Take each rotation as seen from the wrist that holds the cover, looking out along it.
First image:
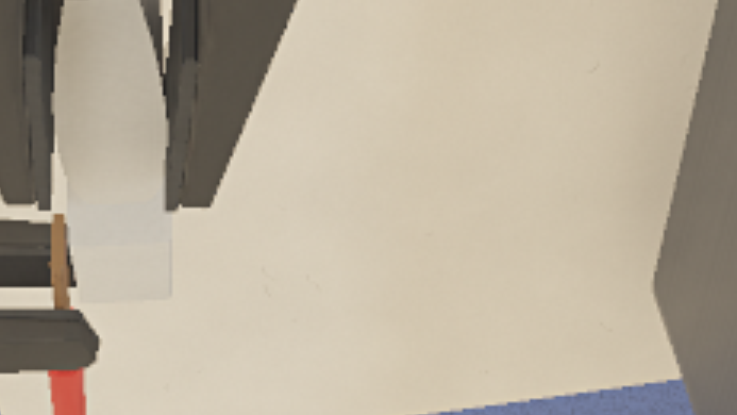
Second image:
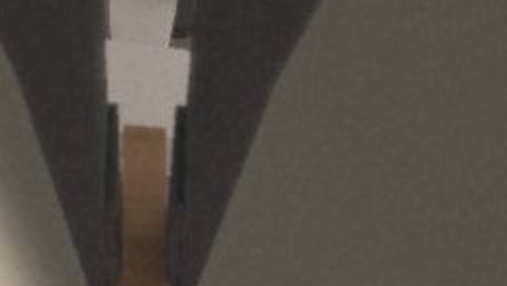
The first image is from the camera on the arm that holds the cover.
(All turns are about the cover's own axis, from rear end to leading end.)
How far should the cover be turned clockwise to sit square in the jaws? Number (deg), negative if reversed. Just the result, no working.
3
